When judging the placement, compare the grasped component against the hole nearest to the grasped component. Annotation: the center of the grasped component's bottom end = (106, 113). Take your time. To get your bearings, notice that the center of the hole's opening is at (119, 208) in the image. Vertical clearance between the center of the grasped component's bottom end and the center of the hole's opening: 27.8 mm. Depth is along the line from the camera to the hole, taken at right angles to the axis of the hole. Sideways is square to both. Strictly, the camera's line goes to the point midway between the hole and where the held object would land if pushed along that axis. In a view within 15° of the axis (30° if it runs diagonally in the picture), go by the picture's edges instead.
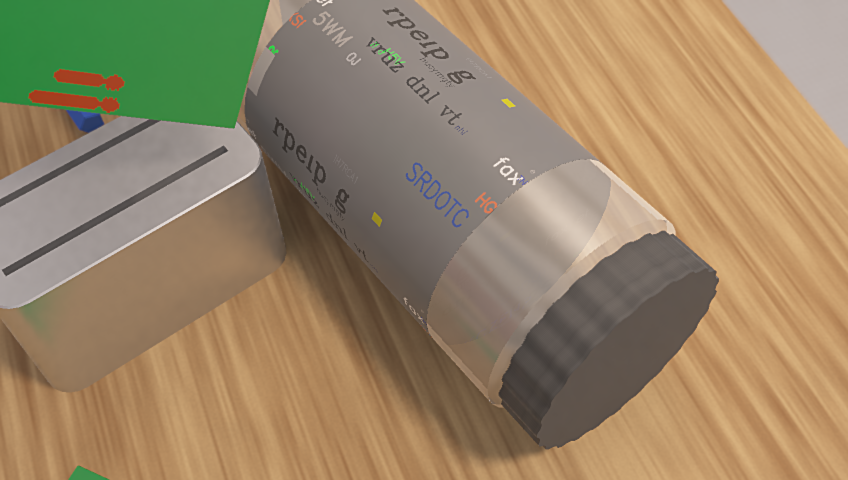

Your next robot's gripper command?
Tilt the grasped component's tail end 31° to the left and 15° toward the viewer, pivoting on its tip. Roll it 15° anticlockwise, as seen from its tail end. Move the grasped component 5.7 mm to the left. Then guide it straight in.
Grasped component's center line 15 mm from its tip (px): (121, 45)
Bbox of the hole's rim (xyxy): [2, 145, 227, 276]
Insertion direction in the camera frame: [0.03, 0.56, 0.83]
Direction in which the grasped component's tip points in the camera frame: [-0.33, 0.83, 0.44]
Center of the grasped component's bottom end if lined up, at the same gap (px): (80, 125)
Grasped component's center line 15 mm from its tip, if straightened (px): (83, 60)
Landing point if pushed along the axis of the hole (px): (142, 196)
